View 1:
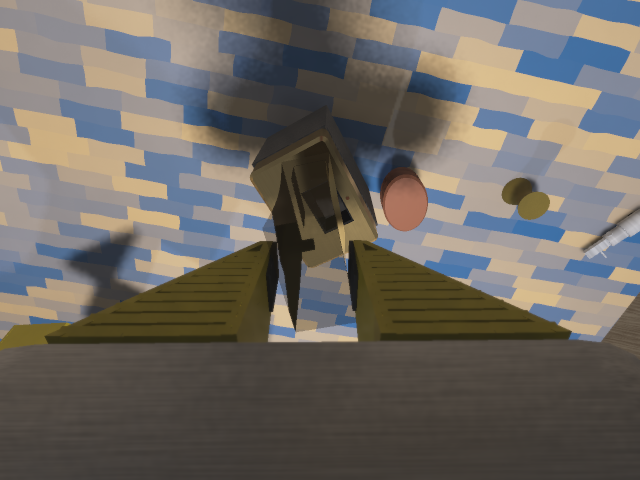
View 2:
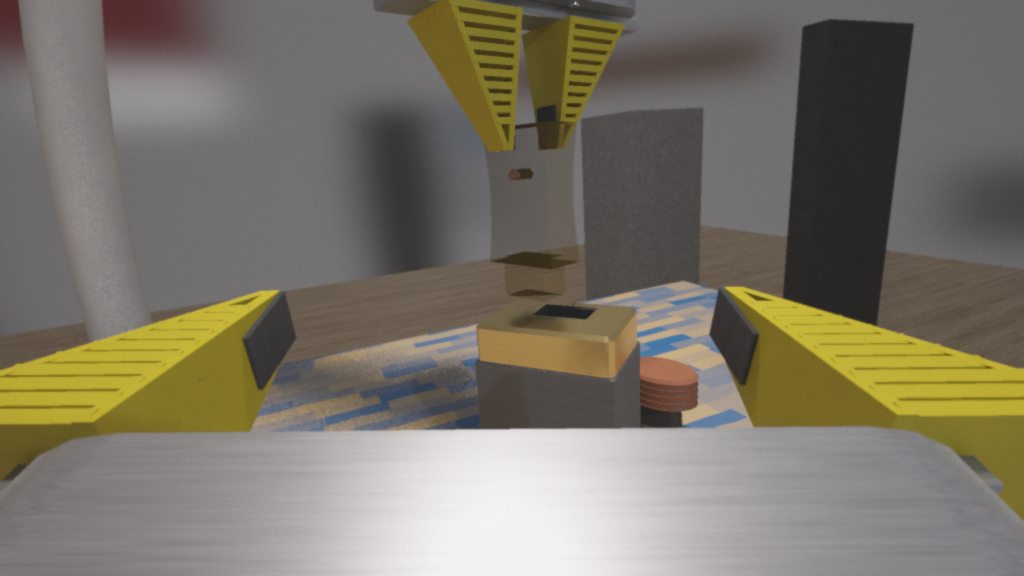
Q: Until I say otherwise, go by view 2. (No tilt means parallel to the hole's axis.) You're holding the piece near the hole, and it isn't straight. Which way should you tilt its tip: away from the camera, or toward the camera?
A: away
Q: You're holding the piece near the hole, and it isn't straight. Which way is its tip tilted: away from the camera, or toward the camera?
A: toward
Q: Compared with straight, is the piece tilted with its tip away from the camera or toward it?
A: It's tilted with its tip toward the camera.
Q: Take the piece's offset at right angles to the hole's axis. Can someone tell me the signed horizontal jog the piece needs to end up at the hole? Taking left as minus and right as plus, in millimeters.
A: +14.7 mm
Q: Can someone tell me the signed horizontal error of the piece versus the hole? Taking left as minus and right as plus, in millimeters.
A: -14.7 mm
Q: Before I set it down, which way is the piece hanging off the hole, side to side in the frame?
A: Left
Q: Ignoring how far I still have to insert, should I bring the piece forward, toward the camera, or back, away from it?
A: I should bring it forward.
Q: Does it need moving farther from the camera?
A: No.
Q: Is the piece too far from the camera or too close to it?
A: Too far from the camera, by 7.6 mm.
